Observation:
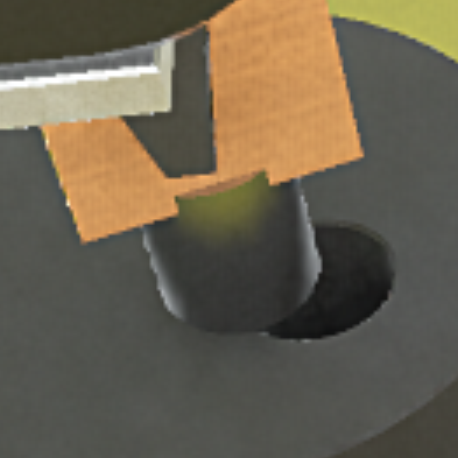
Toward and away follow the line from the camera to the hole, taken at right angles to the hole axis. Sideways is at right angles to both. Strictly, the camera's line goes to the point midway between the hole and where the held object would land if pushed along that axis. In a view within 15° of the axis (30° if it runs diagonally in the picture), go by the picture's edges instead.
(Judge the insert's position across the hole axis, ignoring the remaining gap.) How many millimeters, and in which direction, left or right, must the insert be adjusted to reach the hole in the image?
8.9 mm, right

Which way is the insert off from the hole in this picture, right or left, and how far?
Left, 8.9 mm

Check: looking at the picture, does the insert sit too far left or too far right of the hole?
Too far left
